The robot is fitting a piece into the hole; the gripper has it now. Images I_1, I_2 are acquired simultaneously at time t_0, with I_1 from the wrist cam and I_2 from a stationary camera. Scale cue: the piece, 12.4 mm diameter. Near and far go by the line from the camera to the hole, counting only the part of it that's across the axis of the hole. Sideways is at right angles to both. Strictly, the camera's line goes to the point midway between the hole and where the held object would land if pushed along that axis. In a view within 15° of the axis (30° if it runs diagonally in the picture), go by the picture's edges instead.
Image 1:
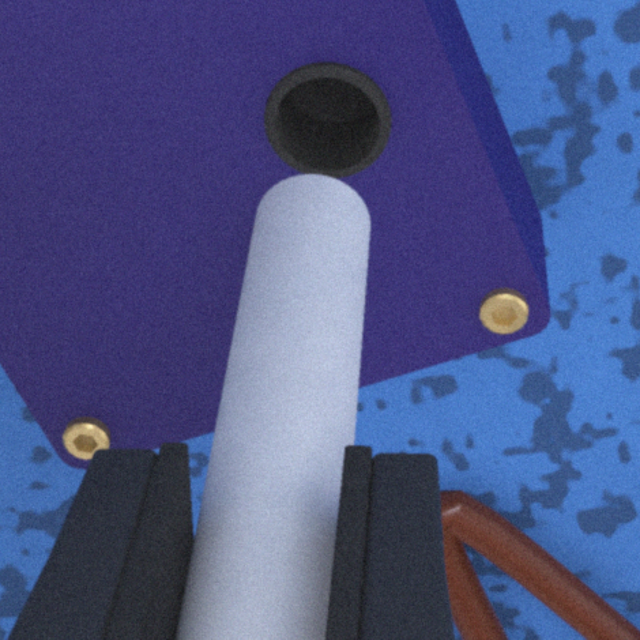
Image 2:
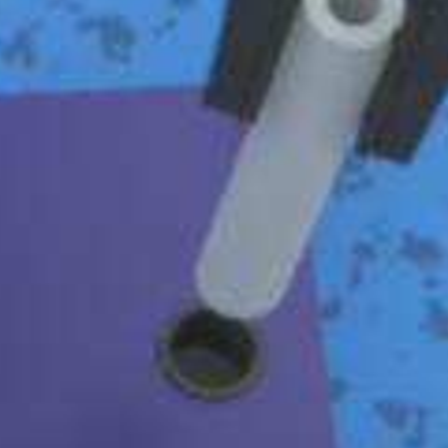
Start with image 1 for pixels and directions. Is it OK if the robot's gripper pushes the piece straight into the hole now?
Yes. It's lined up and straight, so slide it straight in.
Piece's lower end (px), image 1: (313, 224)
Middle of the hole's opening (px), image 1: (327, 125)
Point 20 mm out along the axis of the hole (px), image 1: (315, 210)
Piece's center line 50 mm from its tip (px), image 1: (271, 541)
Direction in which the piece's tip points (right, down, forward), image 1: [0.00, -0.53, 0.85]
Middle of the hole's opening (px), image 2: (212, 349)
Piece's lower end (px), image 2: (241, 276)
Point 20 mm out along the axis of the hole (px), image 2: (238, 286)
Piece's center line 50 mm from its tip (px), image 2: (314, 99)
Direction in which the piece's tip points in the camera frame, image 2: [-0.02, 0.28, 0.96]
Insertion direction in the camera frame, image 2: [-0.02, 0.28, 0.96]
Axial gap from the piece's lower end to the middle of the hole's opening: 23 mm
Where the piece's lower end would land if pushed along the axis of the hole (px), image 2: (211, 349)
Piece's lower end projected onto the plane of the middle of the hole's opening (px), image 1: (326, 125)
